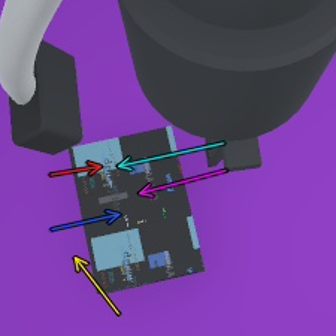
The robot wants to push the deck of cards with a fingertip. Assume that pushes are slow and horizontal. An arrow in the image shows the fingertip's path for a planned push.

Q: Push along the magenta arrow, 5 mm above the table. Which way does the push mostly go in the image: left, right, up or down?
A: left

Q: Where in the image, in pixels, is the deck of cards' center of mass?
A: (137, 210)

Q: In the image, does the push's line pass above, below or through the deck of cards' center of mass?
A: Above it

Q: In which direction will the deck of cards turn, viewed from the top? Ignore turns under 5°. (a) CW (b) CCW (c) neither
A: b
